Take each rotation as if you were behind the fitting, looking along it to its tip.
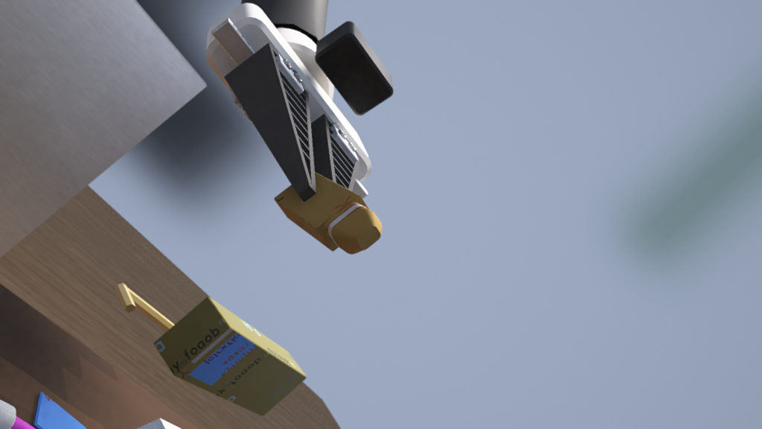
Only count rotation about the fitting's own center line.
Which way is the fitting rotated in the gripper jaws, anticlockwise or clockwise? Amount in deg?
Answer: 5.0 deg anticlockwise
